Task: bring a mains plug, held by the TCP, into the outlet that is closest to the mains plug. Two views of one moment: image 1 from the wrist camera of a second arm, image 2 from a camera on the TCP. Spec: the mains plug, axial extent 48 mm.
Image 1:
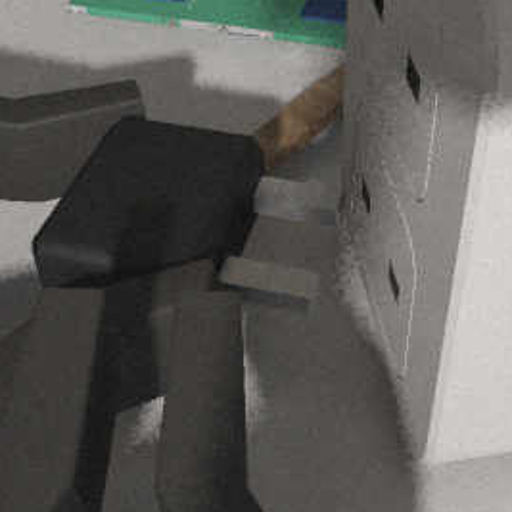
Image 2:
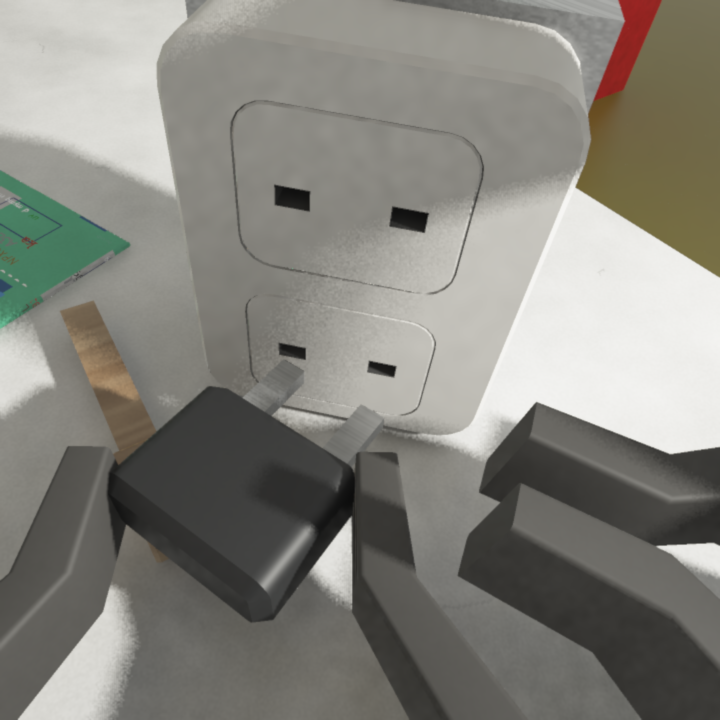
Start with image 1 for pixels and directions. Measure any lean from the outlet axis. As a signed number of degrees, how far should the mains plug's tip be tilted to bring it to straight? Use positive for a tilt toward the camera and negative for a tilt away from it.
-17°
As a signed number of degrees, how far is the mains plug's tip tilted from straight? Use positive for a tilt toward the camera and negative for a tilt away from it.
+17°
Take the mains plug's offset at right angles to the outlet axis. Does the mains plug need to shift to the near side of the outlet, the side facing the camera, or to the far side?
far
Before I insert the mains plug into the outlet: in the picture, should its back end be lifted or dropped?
Dropped
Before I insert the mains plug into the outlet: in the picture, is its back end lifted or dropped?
Lifted
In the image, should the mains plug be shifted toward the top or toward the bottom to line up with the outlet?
Toward the top
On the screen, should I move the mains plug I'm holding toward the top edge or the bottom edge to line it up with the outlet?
top
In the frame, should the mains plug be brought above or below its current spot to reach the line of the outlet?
Above
